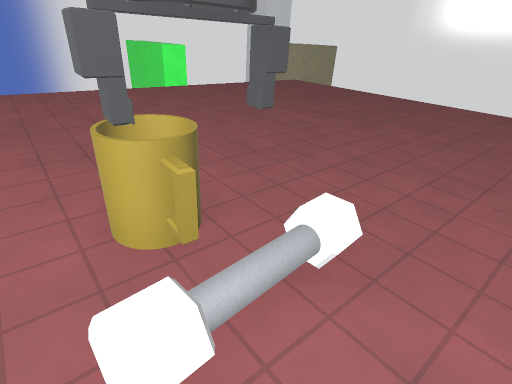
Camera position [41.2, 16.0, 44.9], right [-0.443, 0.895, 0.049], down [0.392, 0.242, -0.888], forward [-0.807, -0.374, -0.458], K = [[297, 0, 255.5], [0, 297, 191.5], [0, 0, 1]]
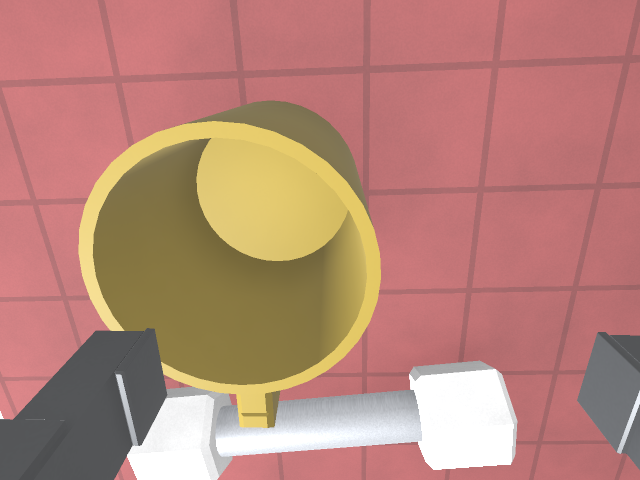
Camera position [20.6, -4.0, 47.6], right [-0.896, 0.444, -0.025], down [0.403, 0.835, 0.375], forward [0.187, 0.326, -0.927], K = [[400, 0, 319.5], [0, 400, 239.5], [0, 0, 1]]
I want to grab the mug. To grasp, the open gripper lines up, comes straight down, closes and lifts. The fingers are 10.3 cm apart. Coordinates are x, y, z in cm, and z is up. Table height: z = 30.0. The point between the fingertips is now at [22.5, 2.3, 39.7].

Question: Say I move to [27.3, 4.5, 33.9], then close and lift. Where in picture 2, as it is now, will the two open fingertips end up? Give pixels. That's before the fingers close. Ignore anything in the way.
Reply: [150, 350] and [396, 353]

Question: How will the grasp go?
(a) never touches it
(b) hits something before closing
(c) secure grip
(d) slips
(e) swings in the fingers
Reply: c

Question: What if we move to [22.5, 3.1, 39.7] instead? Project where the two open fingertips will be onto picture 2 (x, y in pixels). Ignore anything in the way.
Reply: [180, 386] and [593, 391]

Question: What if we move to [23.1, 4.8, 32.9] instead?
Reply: [245, 305] and [489, 307]
